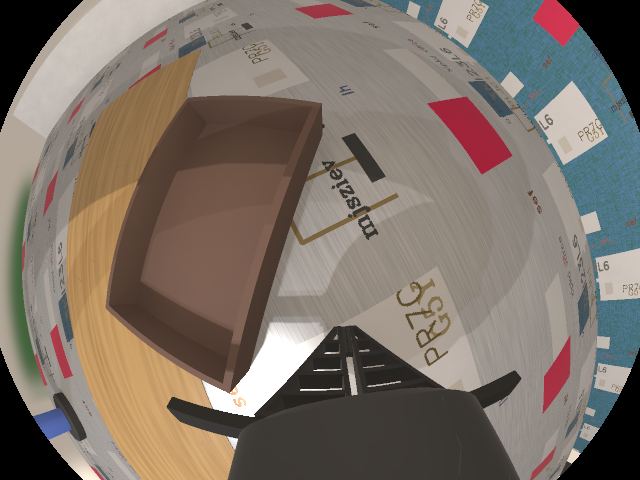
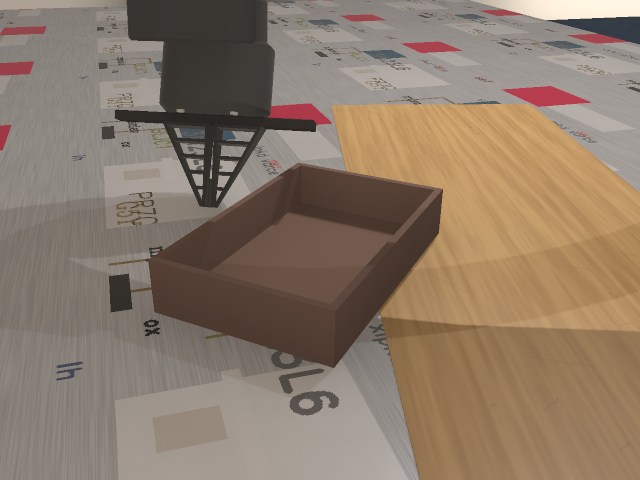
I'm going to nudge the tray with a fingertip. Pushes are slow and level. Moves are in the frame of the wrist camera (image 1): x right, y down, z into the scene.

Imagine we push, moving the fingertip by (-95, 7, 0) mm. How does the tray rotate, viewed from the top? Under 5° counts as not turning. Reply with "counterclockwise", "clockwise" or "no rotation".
clockwise

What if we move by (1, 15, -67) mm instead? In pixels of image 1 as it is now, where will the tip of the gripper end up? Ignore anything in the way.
(369, 464)
